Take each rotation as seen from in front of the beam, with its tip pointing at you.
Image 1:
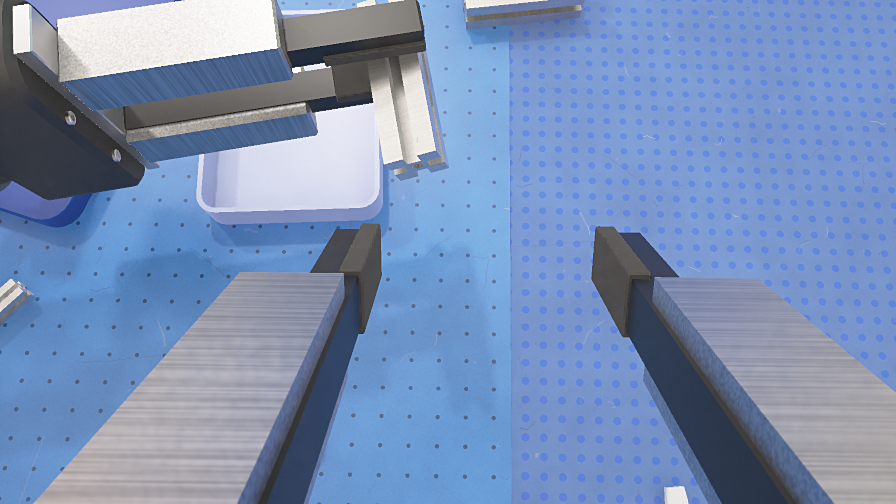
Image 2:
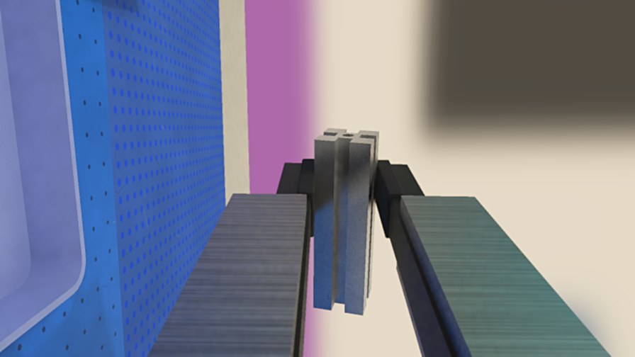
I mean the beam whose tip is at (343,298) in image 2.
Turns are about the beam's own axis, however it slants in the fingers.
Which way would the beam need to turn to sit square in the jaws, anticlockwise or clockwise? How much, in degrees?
Clockwise, 14.4°
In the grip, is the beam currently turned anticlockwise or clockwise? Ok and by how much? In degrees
Anticlockwise, 14.4°
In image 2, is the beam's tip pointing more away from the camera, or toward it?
Away
